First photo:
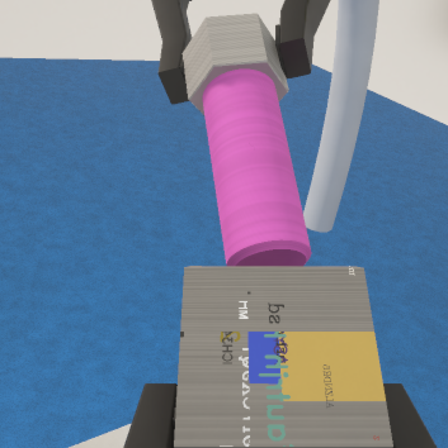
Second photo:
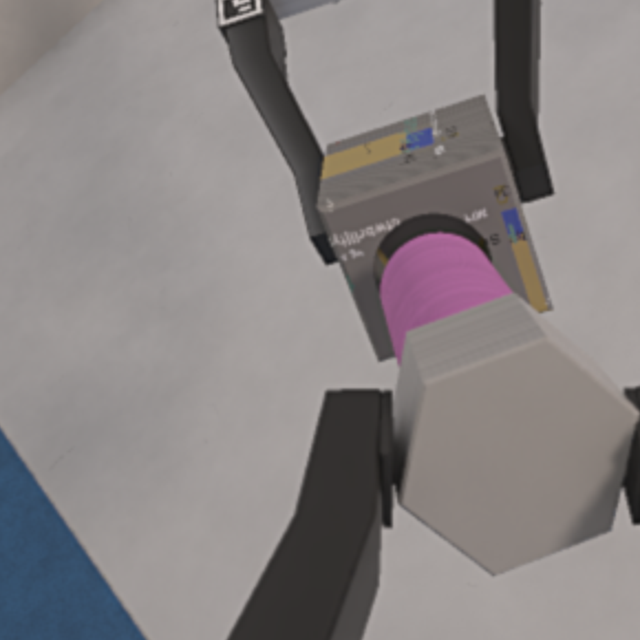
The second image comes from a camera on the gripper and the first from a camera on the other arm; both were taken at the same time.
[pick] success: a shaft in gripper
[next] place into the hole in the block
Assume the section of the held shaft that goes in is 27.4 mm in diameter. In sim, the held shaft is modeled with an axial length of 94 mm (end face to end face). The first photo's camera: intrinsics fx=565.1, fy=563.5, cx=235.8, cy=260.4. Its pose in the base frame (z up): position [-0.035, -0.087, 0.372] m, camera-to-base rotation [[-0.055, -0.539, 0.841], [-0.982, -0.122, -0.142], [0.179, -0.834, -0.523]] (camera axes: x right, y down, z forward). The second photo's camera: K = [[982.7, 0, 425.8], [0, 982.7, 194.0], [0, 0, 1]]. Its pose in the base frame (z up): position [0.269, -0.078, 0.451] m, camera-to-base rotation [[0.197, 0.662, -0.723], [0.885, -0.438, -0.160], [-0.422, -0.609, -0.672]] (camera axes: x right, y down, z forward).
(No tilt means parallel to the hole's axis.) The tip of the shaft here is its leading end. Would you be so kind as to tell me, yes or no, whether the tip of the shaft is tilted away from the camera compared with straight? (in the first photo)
Yes
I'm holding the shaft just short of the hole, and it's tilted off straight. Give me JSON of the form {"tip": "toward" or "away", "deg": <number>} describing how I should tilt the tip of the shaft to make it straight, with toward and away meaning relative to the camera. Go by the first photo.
{"tip": "toward", "deg": 10}
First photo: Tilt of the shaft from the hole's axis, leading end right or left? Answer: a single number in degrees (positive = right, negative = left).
+7
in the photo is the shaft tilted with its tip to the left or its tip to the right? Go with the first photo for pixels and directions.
right
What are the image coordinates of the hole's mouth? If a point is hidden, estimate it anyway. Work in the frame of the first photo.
(274, 309)
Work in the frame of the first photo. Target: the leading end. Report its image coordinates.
(270, 266)
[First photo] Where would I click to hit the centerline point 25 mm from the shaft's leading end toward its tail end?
(257, 199)
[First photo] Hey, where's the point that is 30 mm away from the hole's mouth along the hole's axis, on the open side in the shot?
(270, 232)
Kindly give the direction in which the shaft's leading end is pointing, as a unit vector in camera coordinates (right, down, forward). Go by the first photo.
[0.14, 0.90, -0.42]
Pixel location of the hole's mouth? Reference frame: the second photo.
(433, 268)
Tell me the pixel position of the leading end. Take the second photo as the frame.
(437, 287)
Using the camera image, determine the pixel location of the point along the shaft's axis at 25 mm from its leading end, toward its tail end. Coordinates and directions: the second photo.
(452, 318)
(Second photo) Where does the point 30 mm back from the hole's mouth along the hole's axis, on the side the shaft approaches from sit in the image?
(439, 327)
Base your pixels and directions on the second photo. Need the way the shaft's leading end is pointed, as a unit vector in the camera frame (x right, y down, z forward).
[-0.12, -0.17, 0.98]
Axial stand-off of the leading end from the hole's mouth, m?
0.0149 m
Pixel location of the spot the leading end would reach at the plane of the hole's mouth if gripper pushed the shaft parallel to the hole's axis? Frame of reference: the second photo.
(434, 260)
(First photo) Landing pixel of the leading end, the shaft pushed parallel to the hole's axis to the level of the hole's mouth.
(271, 306)
